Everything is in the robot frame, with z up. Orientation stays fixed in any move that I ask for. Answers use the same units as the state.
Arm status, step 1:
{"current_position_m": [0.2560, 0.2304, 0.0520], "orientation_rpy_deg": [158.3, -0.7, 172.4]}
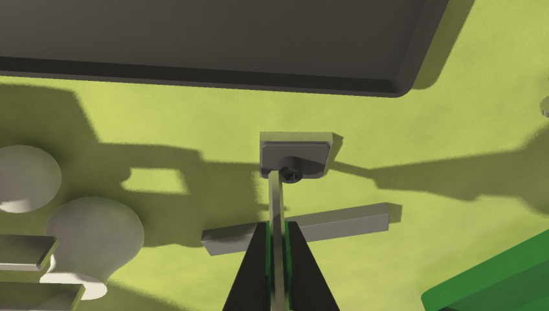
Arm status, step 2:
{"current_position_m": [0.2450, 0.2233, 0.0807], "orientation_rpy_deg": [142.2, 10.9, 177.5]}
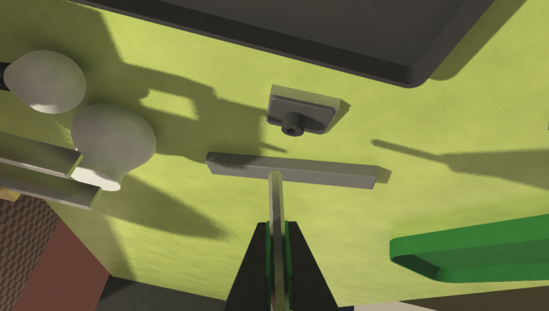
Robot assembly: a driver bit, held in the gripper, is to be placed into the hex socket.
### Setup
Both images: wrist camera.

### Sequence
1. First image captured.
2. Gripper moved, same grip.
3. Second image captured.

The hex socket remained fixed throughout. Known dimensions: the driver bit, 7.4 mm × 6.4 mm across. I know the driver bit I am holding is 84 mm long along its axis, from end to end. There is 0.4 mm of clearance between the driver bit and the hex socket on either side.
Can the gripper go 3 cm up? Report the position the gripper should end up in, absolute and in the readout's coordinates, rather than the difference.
[0.2450, 0.2233, 0.1107]
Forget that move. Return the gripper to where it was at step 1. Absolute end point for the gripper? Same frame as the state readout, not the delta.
[0.2560, 0.2304, 0.0520]
